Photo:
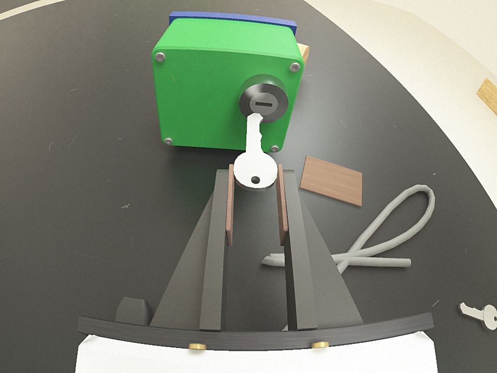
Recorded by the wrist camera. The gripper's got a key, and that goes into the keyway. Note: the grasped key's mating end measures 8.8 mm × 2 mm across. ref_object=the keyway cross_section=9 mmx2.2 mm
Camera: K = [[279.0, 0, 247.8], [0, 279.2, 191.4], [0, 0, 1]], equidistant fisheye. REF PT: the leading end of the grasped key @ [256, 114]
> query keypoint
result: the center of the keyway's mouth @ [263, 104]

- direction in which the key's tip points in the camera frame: [0.03, -0.86, 0.50]
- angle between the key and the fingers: 7°
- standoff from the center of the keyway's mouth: 8 mm
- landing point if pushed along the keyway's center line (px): [255, 105]
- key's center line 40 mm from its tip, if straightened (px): [258, 174]
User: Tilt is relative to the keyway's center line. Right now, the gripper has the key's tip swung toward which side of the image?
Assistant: Right
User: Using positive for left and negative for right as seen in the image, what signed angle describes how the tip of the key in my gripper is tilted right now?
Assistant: -2°
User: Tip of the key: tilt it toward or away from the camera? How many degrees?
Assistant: Away, 7°
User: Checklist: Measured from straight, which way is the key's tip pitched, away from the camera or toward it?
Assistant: The tip is pitched 7° toward the camera.
